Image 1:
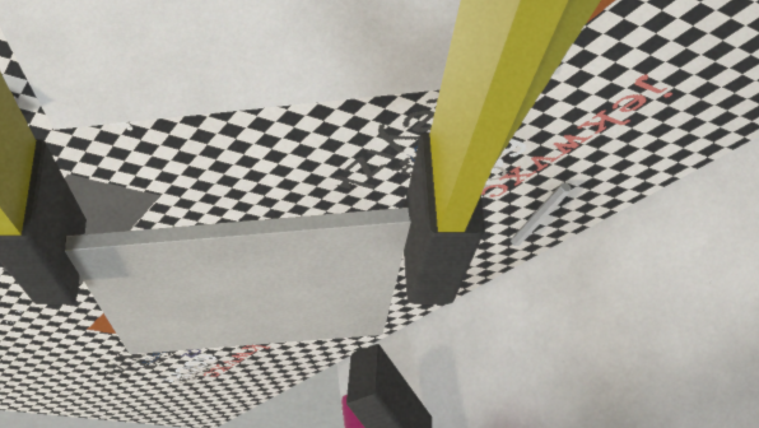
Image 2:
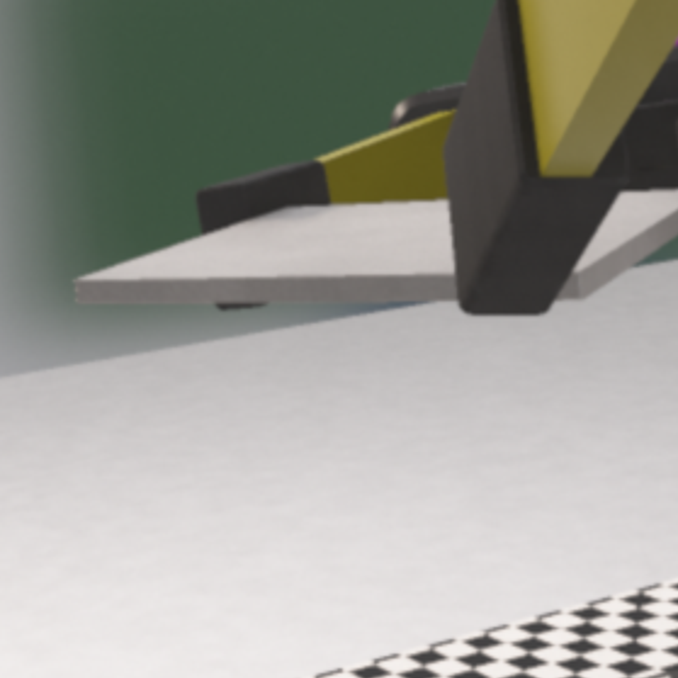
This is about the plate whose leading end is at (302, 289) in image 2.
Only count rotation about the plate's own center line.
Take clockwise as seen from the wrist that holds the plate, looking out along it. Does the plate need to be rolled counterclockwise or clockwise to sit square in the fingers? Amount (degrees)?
clockwise, 5°
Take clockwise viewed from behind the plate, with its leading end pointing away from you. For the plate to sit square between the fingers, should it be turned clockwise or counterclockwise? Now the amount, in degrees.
clockwise, 5°
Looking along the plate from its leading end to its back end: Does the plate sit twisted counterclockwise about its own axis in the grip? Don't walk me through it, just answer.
no
